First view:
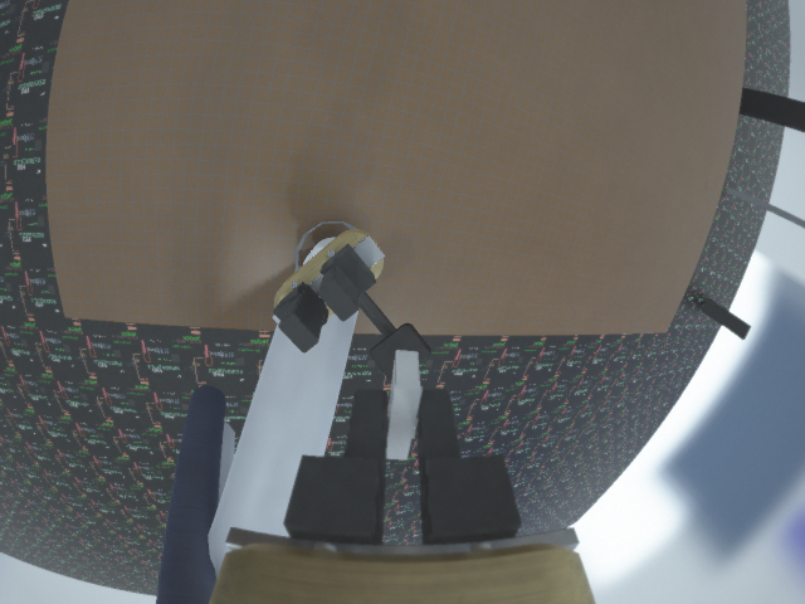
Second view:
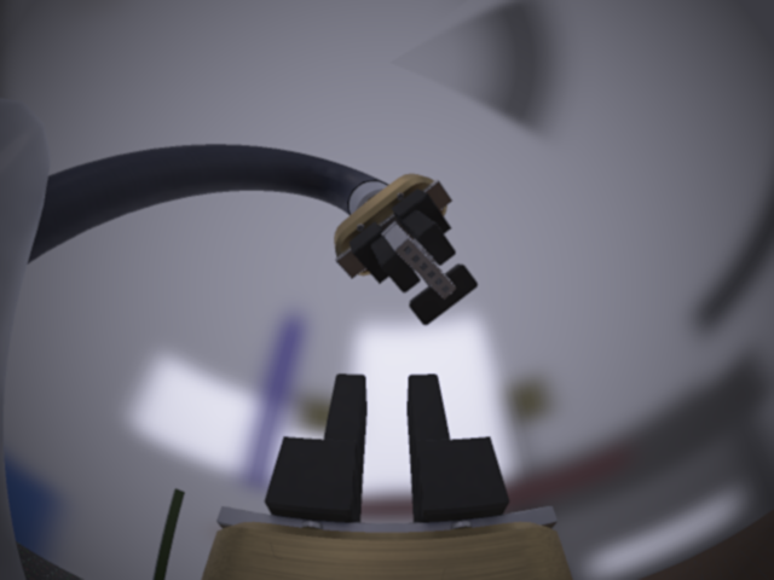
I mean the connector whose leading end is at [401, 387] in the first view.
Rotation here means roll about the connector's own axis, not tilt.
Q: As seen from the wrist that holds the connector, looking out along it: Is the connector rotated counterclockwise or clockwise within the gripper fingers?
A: clockwise
